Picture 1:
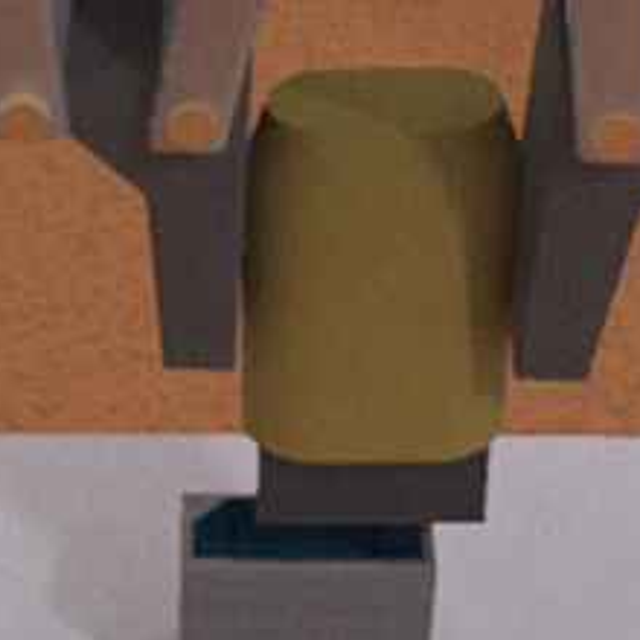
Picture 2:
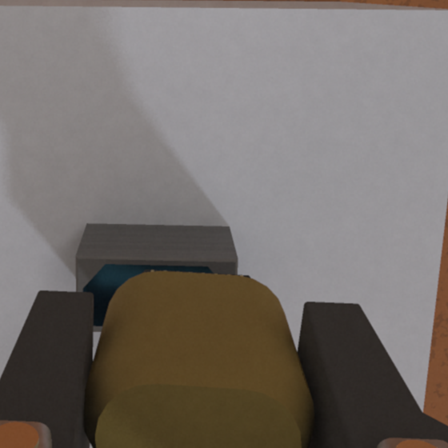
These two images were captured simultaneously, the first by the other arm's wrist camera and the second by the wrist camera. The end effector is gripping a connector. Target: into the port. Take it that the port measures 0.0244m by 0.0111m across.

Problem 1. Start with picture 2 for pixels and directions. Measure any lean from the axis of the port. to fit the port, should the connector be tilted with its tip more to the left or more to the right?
left
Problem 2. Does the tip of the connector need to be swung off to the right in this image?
No.
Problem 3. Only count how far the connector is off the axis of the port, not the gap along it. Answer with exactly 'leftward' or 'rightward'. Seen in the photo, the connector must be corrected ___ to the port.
leftward
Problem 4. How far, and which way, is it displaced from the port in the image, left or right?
6 mm right
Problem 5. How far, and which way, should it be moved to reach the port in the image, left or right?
6 mm left
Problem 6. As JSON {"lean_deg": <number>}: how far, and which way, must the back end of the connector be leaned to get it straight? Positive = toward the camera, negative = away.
{"lean_deg": -2}
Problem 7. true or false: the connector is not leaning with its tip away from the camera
false
